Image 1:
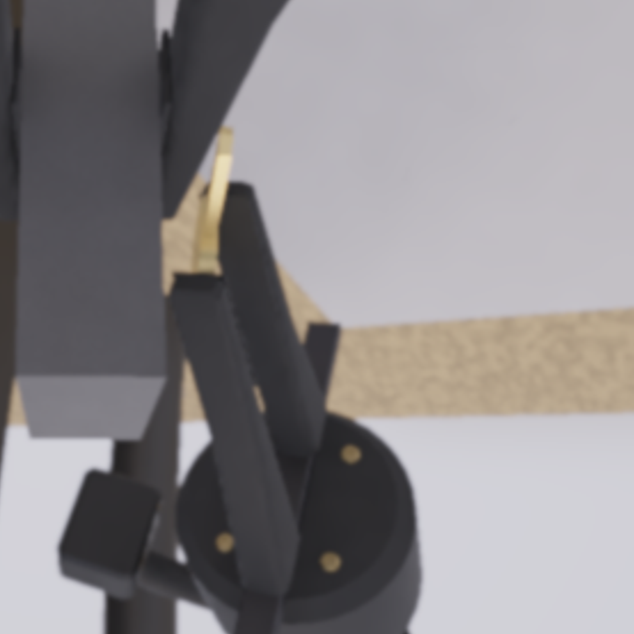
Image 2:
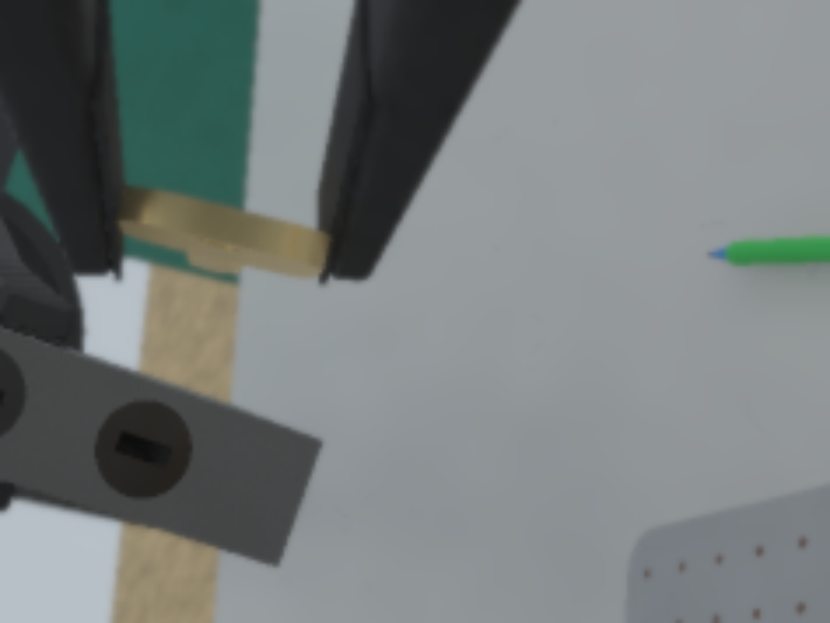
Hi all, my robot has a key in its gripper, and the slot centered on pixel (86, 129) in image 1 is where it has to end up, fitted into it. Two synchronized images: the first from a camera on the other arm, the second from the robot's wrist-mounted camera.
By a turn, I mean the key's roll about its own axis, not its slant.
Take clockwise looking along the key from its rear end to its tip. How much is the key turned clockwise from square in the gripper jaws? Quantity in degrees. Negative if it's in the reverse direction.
13

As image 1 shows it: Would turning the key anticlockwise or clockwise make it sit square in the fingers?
Clockwise
